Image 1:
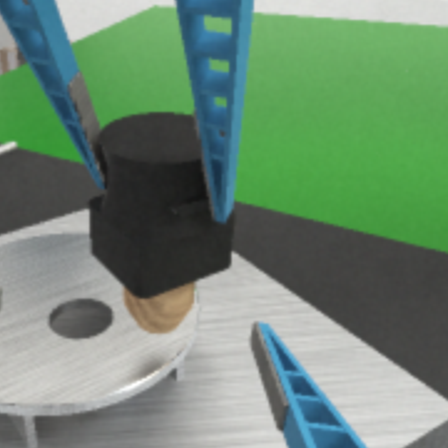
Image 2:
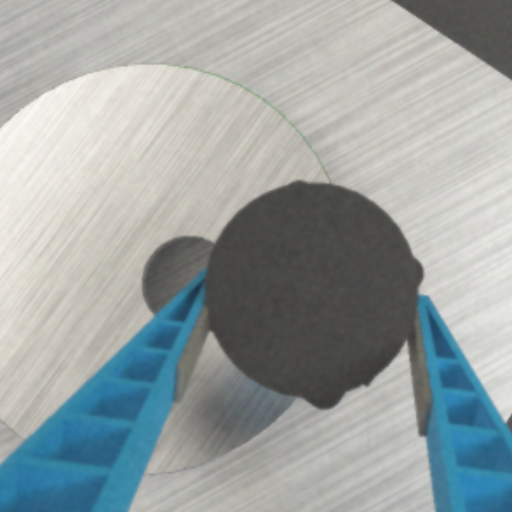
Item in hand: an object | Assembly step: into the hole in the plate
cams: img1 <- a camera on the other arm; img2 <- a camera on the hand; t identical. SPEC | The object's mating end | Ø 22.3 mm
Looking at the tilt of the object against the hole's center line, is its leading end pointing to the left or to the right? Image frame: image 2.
Left
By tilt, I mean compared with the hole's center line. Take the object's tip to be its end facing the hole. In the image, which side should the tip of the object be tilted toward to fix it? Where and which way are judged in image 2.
Right
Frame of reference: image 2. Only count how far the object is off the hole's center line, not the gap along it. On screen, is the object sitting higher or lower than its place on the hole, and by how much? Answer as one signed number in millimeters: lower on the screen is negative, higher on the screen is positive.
-4.5 mm
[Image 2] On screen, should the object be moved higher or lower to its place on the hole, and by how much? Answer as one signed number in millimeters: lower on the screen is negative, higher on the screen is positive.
+4.5 mm
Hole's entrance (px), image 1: (81, 318)
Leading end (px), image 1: (158, 320)
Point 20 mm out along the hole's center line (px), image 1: (76, 271)
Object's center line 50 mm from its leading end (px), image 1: (161, 181)
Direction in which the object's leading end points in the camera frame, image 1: [0.01, 0.84, 0.54]
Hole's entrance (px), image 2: (188, 282)
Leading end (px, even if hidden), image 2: (311, 298)
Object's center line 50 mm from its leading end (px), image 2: (311, 291)
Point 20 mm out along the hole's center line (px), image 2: (172, 277)
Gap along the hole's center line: 1.12 cm
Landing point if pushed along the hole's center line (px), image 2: (313, 300)
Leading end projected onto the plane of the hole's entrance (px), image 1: (158, 346)
